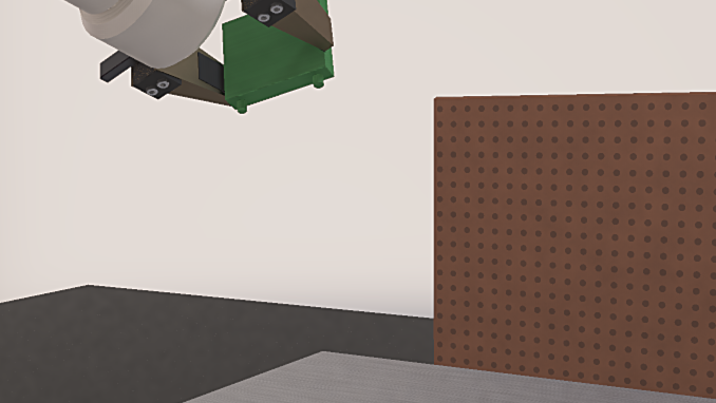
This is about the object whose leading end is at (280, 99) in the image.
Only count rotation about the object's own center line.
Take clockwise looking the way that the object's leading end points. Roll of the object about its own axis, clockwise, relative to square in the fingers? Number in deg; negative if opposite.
-17
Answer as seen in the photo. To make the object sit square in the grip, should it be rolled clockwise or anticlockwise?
Anticlockwise
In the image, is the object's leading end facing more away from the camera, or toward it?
Toward
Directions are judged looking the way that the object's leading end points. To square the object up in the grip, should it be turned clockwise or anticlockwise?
Clockwise
